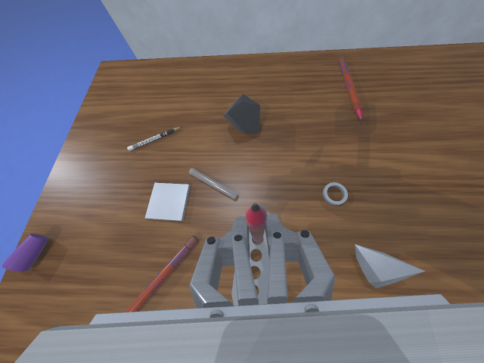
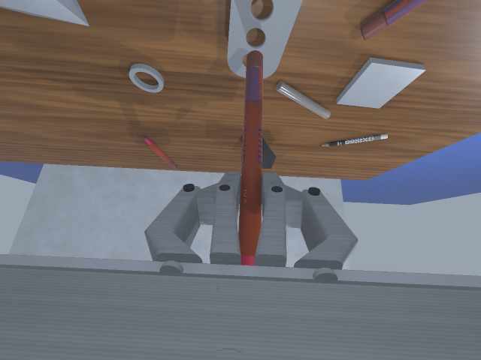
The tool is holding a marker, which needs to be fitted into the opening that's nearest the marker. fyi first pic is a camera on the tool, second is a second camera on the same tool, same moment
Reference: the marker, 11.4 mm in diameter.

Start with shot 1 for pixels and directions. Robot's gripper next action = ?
It's lined up and straight, so slide it straight in.
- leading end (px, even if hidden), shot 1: (257, 237)
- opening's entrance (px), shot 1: (257, 238)
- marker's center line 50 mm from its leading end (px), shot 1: (257, 232)
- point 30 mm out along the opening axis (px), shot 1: (257, 236)
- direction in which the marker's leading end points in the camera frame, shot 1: [0.06, 0.38, 0.92]
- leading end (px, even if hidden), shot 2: (254, 57)
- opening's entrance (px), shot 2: (255, 39)
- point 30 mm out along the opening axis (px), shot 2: (254, 71)
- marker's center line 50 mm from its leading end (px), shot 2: (253, 119)
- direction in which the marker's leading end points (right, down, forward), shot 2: [0.04, -0.95, 0.30]
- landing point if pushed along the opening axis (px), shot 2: (255, 39)
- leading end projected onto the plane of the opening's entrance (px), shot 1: (257, 238)
